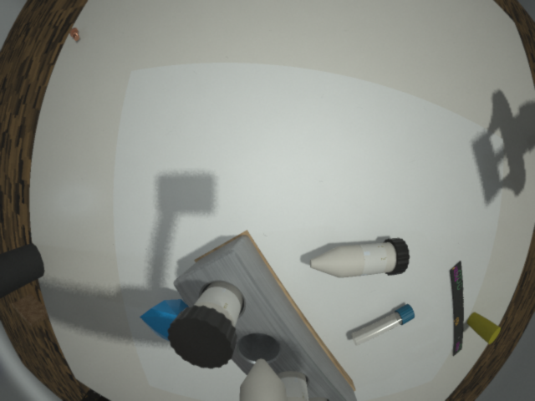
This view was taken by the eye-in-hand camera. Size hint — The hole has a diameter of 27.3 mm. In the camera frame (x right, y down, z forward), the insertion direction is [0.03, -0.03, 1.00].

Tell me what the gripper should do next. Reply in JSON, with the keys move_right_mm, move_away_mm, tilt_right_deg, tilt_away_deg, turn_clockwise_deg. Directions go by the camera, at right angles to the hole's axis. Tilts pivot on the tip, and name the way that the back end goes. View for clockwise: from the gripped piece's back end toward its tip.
{"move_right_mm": -2.3, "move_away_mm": -0.4, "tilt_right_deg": -7, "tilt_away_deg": -3, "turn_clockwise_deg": 0}
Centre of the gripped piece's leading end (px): (260, 361)
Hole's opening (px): (258, 349)
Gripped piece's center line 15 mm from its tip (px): (262, 379)
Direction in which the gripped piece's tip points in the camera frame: [-0.08, -0.10, 0.99]
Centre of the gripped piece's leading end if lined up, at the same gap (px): (257, 361)
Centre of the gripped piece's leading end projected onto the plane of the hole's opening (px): (262, 350)
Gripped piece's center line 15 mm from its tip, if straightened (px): (259, 378)
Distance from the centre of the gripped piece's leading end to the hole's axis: 2.4 mm
